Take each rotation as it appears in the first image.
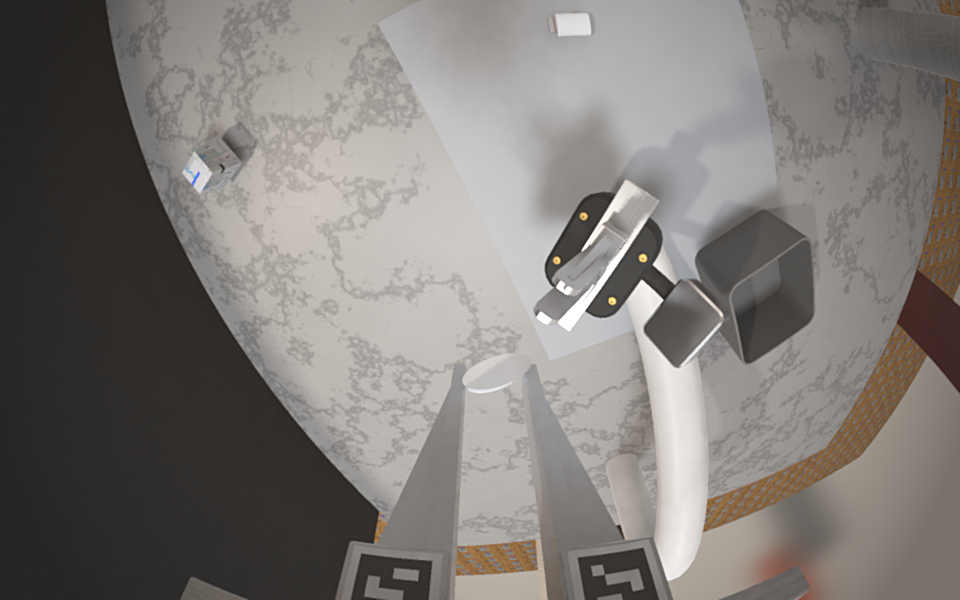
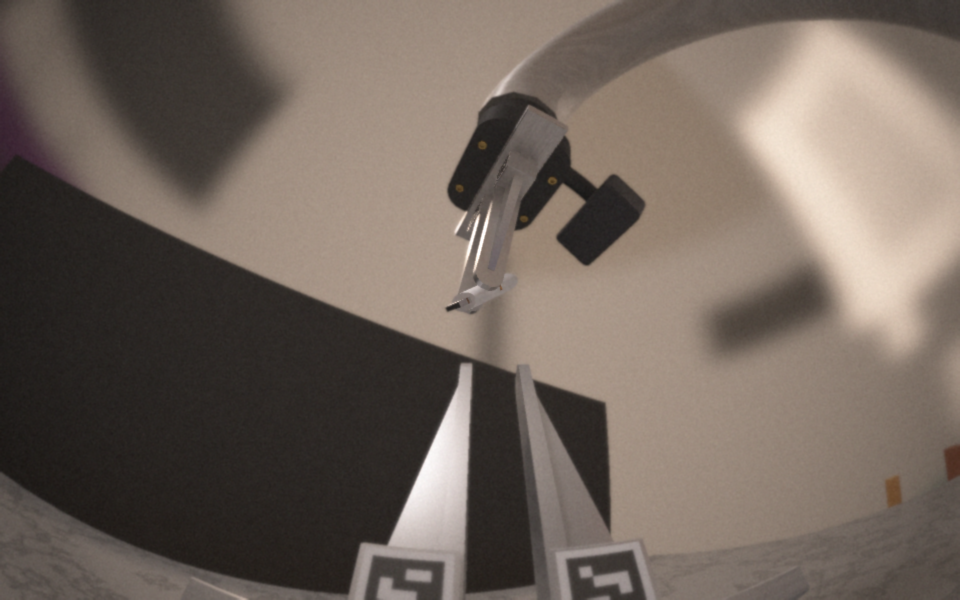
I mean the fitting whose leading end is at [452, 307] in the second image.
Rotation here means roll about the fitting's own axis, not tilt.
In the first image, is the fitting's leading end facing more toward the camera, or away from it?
away
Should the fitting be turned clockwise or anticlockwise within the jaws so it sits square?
clockwise
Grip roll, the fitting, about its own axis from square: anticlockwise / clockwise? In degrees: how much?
anticlockwise, 19°
